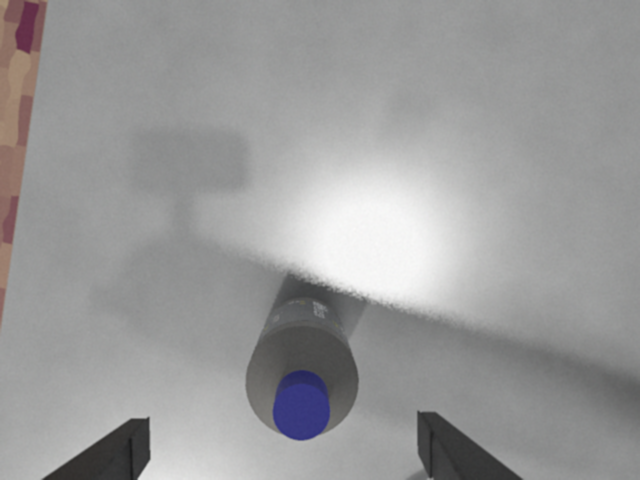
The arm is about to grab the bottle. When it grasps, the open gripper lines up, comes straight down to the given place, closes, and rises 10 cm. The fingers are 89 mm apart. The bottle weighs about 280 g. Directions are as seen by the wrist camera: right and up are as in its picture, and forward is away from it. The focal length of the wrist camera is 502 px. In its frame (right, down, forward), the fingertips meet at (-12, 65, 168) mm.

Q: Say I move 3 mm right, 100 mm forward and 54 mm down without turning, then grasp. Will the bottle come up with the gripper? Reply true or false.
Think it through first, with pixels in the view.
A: Open fingertips: (220, 465) and (387, 461)
Their height above the table: 127 mm
Way in: clear.
Between the pads: nothing. They close 15 mm to the side of it.
Answer: false
